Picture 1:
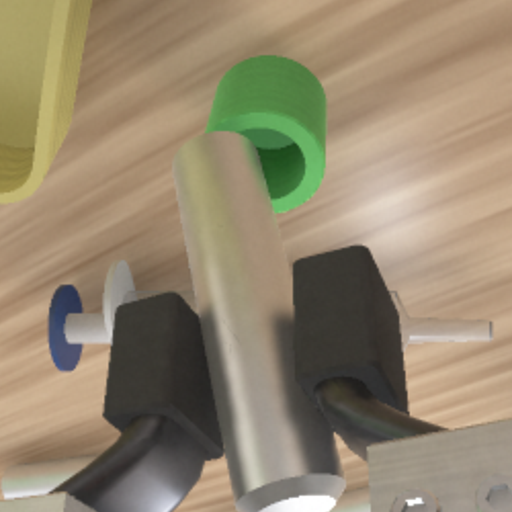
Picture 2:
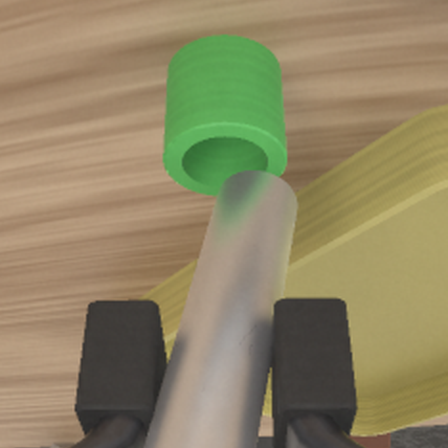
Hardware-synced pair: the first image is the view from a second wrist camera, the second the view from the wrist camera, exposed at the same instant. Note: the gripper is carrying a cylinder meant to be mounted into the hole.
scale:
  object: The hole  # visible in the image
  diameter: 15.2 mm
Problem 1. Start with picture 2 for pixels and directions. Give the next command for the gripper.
Tilt the cylinder's tail end 10° to the right and 18° further from the camera, pivoting on its leading end. Shift the cylinder 0.59 cm to the left and 0.64 cm nearer to the camera. Then guide it straight in.
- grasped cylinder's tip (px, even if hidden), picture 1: (213, 154)
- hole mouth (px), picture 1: (261, 165)
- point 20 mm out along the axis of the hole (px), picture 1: (251, 237)
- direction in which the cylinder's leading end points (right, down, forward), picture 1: [-0.19, -0.85, 0.50]
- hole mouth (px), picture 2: (225, 163)
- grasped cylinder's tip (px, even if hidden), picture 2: (258, 196)
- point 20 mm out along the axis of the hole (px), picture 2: (225, 262)
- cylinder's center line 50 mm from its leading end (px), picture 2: (206, 423)
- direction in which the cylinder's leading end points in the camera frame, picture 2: [0.19, -0.77, 0.61]
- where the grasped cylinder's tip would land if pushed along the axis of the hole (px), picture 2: (258, 183)
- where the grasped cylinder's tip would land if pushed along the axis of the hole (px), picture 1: (215, 145)
